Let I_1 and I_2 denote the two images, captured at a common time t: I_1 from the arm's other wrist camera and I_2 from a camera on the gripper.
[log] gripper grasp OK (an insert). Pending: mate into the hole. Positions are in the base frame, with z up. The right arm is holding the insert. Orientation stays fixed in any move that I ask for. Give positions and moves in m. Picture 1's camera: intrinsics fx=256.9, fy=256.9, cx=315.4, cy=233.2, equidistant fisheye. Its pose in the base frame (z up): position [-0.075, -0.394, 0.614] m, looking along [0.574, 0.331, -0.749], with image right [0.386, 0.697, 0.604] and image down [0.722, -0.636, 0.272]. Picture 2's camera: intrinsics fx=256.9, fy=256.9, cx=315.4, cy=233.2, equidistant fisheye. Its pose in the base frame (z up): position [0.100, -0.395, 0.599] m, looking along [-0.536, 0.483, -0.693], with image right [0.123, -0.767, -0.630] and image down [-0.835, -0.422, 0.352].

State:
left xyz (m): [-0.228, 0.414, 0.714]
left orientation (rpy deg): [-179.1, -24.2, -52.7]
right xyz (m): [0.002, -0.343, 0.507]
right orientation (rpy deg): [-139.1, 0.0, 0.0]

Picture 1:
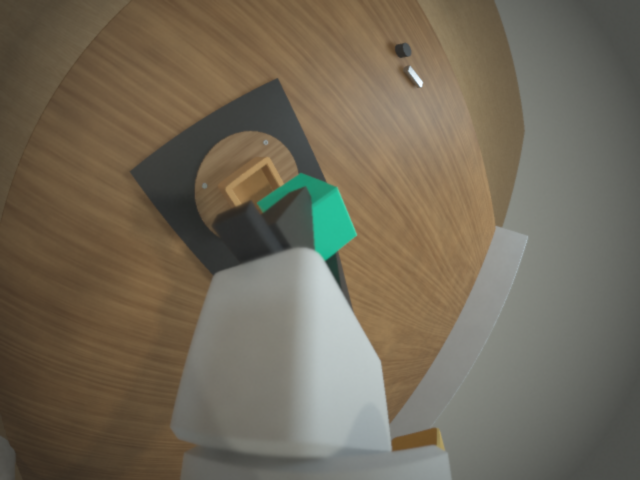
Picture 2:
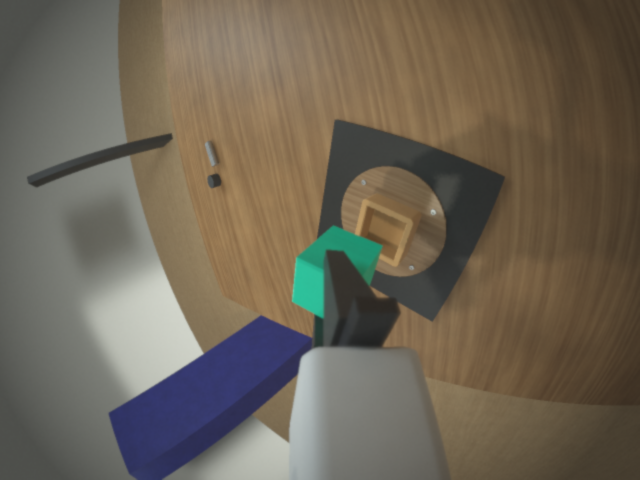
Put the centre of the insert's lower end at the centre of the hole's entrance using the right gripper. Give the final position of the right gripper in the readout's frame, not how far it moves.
[0.000, -0.342, 0.462]

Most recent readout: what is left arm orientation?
[-179.1, -24.2, -52.7]
